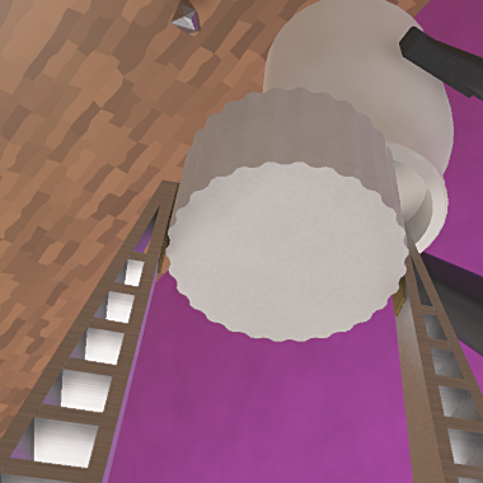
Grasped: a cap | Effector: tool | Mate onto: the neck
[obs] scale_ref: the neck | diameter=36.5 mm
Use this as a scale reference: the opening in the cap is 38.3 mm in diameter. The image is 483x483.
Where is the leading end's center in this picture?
(290, 181)
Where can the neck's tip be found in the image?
(363, 213)
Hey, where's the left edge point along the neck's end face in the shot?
(282, 216)
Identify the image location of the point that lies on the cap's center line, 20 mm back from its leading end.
(288, 244)
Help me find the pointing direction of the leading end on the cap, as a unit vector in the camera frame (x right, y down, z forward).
[-0.01, -0.65, 0.76]
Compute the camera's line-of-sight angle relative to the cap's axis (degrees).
35.8°
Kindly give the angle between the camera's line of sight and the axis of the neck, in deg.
38.7°
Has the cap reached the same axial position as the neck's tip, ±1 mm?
yes
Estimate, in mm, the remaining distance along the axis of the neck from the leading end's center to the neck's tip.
0.1 mm
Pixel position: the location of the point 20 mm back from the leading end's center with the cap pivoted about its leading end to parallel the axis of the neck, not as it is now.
(288, 244)
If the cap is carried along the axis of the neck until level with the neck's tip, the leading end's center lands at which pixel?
(290, 180)
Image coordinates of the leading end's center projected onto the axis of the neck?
(363, 214)
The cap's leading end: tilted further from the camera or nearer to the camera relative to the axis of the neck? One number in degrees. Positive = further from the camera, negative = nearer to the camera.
0.0
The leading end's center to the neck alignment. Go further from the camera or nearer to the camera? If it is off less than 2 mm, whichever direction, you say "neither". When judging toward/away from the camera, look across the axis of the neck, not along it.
further
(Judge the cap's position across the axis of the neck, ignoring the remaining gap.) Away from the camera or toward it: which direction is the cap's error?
Toward the camera.
